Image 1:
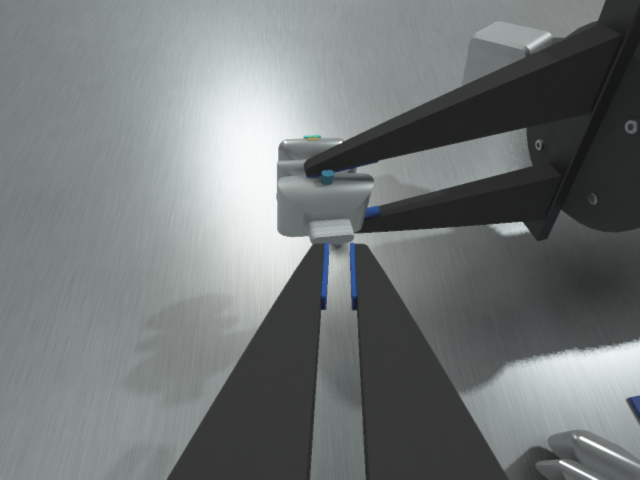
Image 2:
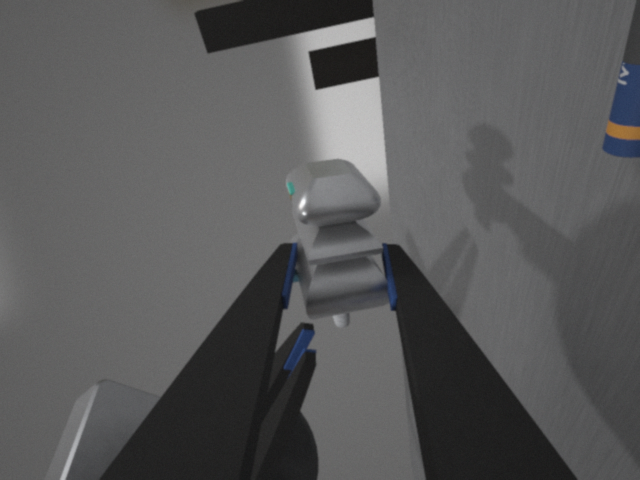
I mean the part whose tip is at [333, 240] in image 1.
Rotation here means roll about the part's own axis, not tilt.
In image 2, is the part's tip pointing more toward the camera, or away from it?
away
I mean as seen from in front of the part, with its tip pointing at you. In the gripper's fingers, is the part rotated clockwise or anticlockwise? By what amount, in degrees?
13.8° clockwise
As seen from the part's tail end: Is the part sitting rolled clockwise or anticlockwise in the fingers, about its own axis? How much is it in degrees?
13.8° anticlockwise
